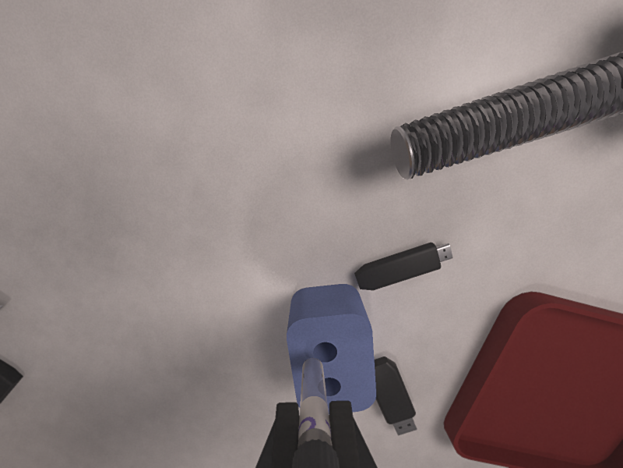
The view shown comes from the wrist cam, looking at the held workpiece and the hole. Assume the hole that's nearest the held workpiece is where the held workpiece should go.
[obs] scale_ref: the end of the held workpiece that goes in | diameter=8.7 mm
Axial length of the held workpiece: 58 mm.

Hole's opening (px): (325, 352)
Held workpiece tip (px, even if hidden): (312, 367)
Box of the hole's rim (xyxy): [313, 342, 337, 362]
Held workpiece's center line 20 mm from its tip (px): (313, 394)
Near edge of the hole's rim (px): (324, 342)
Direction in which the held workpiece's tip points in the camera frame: [0.00, 0.02, 1.00]
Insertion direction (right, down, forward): [0.00, -0.28, 0.96]
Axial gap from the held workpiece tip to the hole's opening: 0.57 cm
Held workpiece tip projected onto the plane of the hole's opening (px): (312, 357)
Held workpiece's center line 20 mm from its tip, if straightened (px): (313, 410)

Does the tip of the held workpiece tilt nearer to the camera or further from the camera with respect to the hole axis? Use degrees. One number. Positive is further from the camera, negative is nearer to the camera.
17.1

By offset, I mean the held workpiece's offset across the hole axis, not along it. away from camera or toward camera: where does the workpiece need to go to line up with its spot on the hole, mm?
toward camera, 2.4 mm

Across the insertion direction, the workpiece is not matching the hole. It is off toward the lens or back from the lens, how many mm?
Back from the lens, 2.4 mm.

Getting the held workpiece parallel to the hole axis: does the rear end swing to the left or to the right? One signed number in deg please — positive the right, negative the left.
-1.0
